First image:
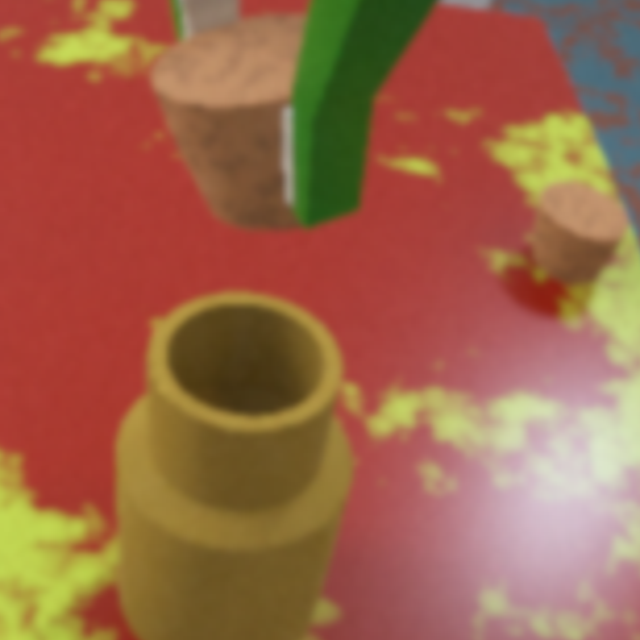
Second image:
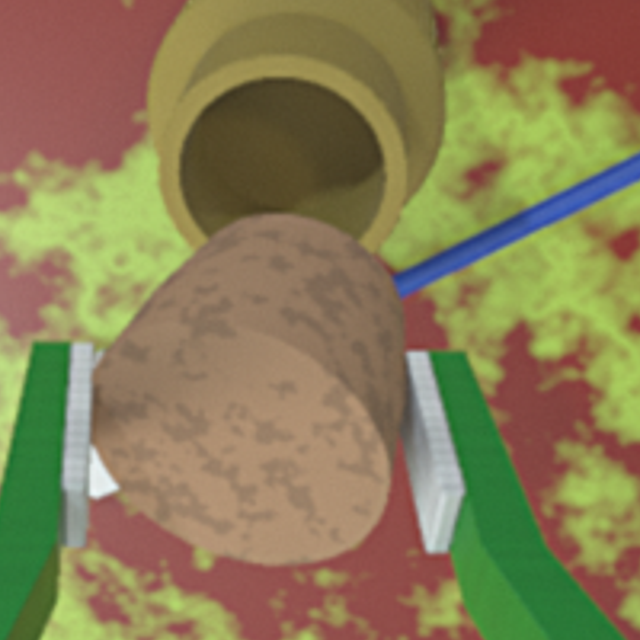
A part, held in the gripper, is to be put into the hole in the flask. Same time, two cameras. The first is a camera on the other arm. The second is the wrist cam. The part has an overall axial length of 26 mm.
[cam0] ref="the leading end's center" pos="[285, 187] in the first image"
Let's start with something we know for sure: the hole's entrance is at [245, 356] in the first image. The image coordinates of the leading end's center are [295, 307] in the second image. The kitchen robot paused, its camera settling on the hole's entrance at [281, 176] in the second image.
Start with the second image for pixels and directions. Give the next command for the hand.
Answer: Swing the part's rear end 10.0 degrees right and 12.0 degrees toward the camera, pivoting on its leading end. Shift the part 5.0 mm left and 1.8 mm away from the camera. Then push it straight in.
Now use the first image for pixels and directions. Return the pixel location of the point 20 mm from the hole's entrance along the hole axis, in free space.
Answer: [253, 284]
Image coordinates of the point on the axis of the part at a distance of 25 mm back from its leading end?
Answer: [256, 58]
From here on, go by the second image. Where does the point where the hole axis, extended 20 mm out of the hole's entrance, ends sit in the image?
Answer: [270, 226]
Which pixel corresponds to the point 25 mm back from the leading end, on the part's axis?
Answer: [232, 445]
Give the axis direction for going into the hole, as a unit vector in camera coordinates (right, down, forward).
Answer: [0.14, -0.36, 0.92]
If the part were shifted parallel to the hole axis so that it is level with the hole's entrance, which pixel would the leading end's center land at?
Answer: [314, 171]
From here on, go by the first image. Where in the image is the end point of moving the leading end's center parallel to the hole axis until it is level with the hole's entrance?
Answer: [263, 371]
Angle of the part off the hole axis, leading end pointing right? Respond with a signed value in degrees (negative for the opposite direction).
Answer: 15.1
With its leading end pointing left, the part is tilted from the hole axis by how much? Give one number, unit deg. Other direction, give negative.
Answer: -15.1
